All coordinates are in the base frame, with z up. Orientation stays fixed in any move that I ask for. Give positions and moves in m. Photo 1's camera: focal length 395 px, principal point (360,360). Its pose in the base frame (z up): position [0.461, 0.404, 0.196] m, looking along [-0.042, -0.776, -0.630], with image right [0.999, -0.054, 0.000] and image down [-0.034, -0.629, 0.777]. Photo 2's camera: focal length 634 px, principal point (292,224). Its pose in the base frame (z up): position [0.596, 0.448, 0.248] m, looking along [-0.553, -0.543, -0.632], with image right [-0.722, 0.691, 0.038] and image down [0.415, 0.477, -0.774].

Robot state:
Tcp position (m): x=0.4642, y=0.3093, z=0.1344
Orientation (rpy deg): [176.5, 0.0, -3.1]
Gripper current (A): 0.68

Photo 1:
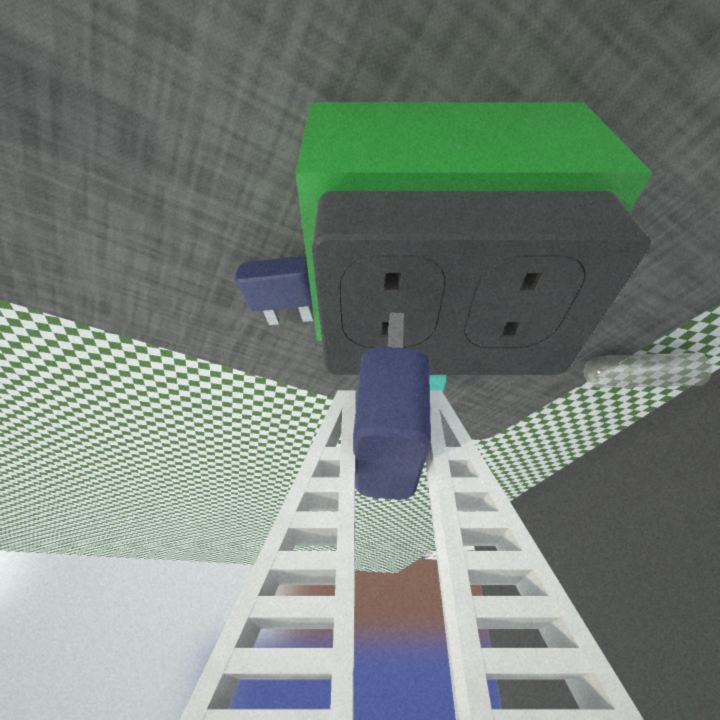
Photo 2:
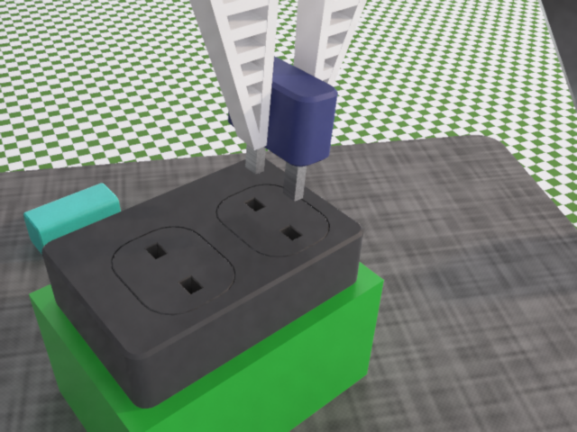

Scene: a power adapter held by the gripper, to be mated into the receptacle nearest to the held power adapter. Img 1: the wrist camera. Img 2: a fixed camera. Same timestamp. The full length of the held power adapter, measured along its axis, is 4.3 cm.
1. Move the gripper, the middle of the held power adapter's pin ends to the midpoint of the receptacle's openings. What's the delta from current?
x=-0.0001, y=0.0000, z=-0.0164
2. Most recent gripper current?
0.68 A
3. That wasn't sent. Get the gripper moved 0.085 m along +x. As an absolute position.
x=0.5492, y=0.3093, z=0.1344
